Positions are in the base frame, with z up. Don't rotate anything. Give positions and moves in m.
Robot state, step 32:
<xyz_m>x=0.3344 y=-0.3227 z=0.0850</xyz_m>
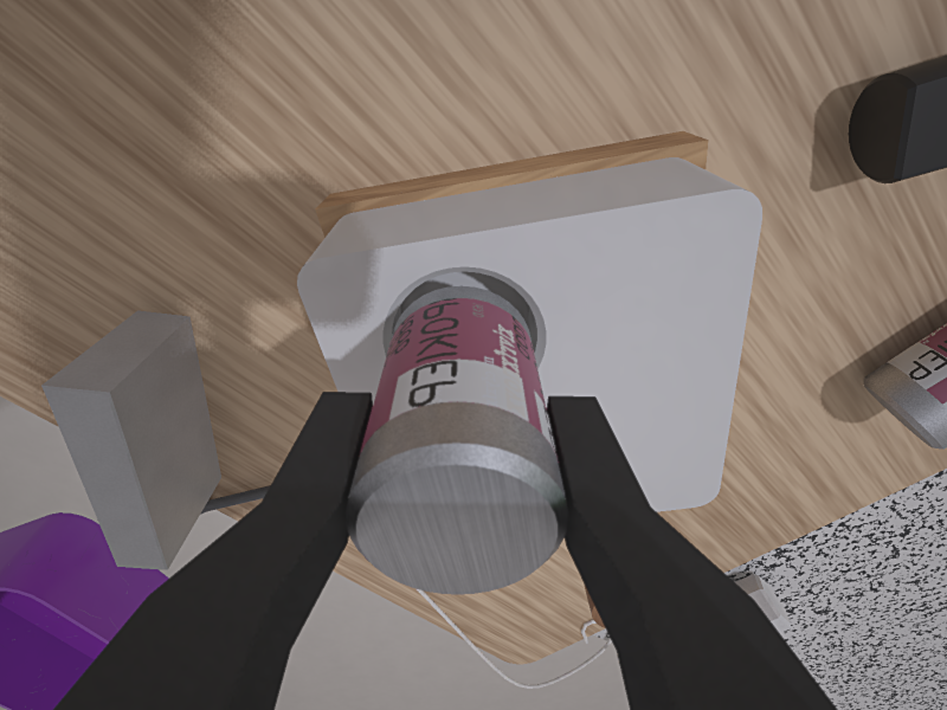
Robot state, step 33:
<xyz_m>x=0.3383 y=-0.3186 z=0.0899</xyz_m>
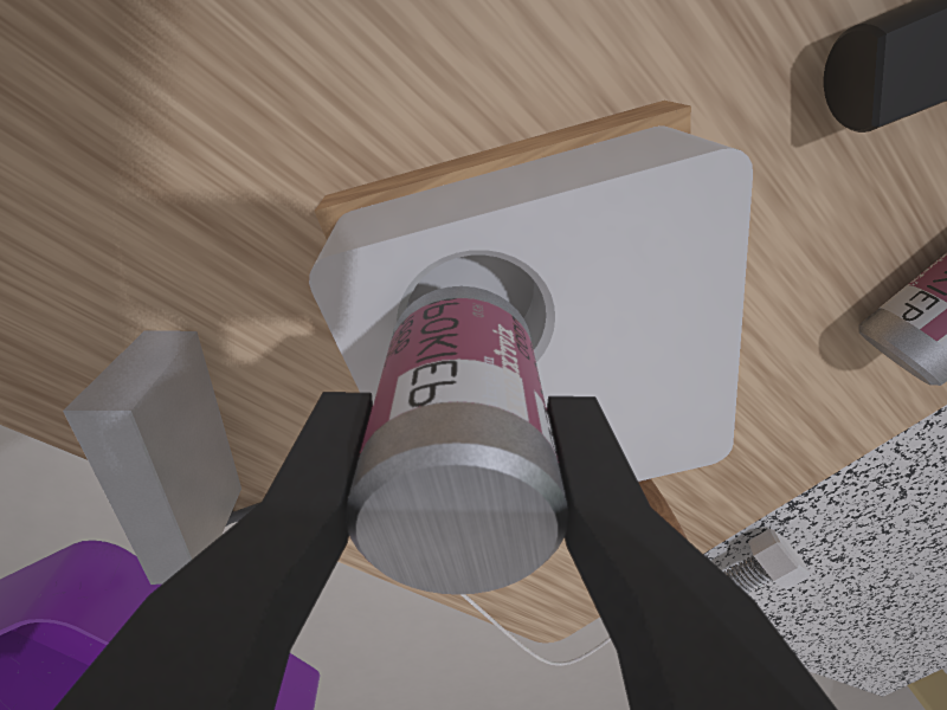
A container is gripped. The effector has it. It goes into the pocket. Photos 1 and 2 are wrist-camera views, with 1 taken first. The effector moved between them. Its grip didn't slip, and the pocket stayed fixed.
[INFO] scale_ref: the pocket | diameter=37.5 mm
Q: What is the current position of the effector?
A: x=0.3383 y=-0.3186 z=0.0899
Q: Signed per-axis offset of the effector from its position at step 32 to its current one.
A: x=0.0039 y=0.0041 z=0.0049
